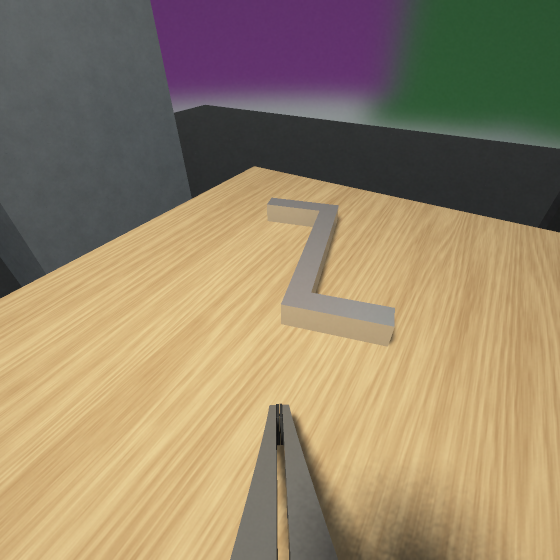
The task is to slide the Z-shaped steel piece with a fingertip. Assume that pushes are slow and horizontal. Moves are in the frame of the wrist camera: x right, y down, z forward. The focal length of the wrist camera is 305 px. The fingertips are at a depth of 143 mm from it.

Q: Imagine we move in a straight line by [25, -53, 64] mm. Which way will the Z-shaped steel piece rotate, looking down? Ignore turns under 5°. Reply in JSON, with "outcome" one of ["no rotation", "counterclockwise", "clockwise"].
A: {"outcome": "no rotation"}
